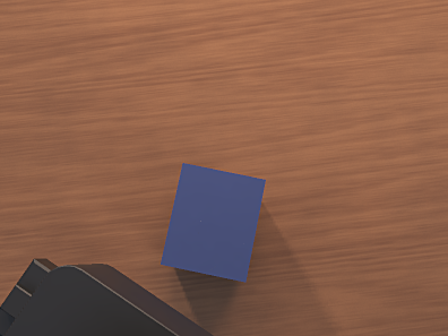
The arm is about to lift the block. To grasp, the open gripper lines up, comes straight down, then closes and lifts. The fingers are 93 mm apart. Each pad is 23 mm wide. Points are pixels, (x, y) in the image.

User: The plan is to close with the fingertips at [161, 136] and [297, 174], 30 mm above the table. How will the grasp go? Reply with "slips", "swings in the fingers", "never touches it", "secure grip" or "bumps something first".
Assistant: never touches it
